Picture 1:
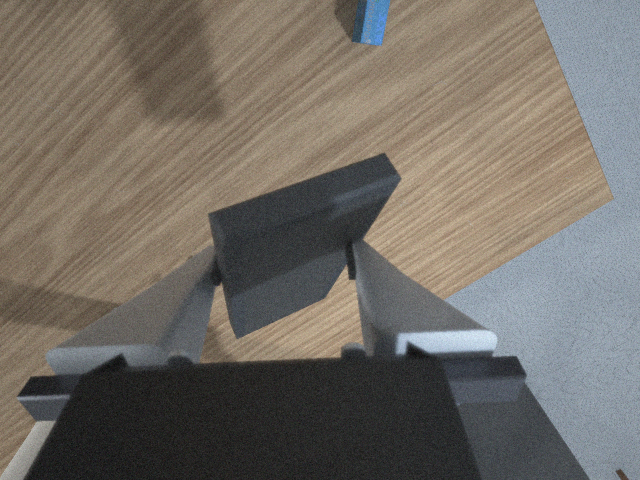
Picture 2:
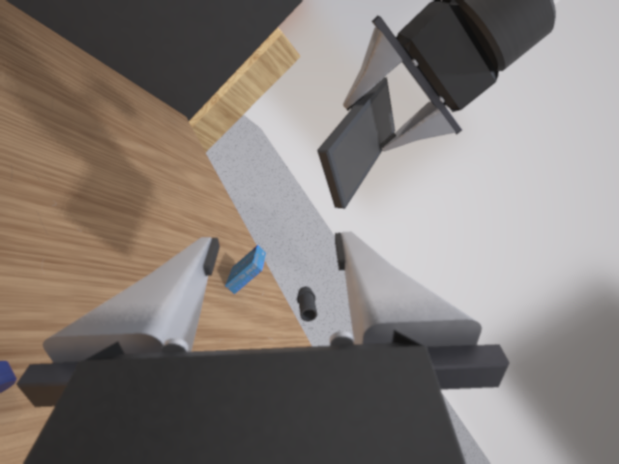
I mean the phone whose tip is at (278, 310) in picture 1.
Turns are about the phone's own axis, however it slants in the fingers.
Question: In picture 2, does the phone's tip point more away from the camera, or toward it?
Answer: Toward
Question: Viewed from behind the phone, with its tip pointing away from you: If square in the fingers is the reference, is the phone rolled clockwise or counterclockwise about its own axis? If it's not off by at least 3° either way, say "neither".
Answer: Counterclockwise
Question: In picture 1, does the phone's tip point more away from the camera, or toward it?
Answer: Away
